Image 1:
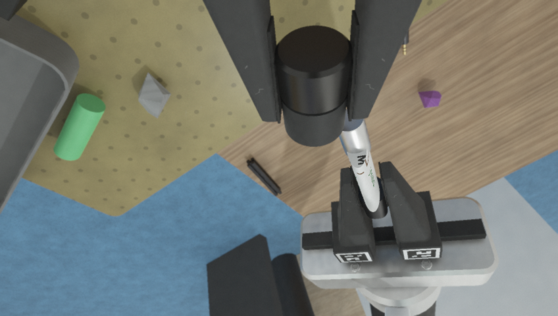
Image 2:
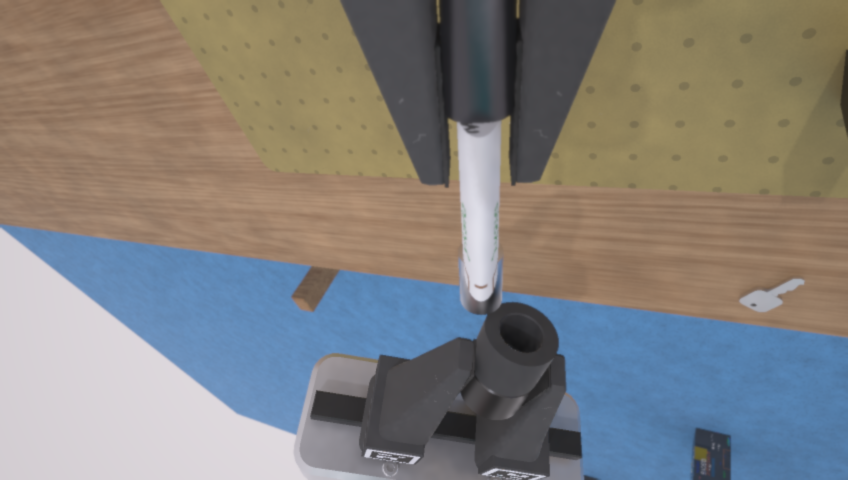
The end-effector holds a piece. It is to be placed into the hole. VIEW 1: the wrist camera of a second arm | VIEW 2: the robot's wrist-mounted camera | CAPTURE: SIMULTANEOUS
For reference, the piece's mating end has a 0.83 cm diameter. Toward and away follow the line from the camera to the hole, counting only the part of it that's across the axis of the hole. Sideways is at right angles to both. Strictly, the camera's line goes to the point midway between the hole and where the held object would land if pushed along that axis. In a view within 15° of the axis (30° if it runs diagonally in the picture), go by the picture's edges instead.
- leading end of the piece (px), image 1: [348, 119]
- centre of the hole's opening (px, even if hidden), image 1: [314, 122]
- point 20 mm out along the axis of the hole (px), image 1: [314, 161]
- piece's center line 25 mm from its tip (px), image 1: [363, 164]
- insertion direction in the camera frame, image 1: [-0.10, -0.53, -0.84]
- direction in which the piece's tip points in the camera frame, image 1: [-0.36, -0.52, -0.77]
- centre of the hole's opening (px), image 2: [521, 332]
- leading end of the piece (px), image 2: [481, 299]
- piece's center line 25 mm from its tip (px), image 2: [480, 205]
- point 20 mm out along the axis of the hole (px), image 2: [557, 267]
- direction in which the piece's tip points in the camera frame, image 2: [0.09, 0.72, 0.69]
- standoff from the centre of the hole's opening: 3.8 mm
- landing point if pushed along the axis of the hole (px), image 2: [476, 310]
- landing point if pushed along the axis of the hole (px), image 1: [350, 110]
